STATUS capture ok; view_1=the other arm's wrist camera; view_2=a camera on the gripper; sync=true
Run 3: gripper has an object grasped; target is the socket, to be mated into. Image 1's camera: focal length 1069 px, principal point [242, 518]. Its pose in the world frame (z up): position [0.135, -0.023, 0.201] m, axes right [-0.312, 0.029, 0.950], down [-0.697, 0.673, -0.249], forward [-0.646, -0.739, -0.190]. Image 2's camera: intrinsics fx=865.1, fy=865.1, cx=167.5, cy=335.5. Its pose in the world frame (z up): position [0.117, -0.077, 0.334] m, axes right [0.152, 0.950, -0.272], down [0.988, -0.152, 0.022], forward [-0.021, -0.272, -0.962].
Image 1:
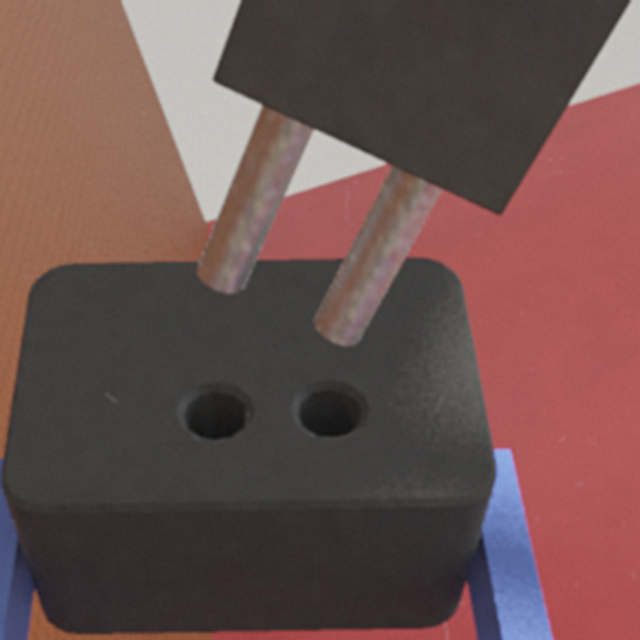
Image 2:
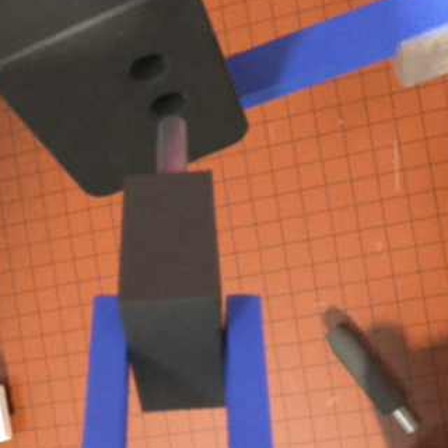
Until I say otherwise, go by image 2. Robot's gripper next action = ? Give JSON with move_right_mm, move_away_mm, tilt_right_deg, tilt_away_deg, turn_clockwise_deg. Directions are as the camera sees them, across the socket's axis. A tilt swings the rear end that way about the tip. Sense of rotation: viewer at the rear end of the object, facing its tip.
{"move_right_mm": 0.8, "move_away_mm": 0.4, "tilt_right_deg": 11, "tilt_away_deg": 21, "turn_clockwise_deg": -14}
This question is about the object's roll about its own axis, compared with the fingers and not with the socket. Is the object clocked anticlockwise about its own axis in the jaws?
Yes
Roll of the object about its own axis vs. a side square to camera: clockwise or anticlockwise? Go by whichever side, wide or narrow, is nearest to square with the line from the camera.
Anticlockwise
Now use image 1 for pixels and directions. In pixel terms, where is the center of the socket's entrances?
[272, 410]
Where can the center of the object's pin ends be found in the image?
[279, 303]
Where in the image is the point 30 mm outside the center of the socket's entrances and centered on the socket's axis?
[275, 167]
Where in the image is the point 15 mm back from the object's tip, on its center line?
[345, 163]
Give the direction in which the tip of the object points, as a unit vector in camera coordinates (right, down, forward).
[-0.36, 0.66, 0.66]
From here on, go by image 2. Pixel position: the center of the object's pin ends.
[175, 156]
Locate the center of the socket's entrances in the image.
[158, 89]
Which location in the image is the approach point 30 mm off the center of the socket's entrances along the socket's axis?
[206, 234]
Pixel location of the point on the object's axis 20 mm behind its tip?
[176, 237]
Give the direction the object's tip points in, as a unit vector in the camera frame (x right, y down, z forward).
[0.00, -0.77, 0.63]
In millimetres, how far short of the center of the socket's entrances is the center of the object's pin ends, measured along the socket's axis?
14.3 mm
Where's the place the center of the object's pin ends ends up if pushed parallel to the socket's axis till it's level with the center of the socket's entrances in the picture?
[154, 89]
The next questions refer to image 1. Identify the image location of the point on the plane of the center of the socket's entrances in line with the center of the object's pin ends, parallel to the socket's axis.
[277, 404]
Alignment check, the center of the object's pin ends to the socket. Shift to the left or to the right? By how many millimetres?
0.5 mm left
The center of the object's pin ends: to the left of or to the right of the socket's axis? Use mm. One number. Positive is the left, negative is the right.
-0.5
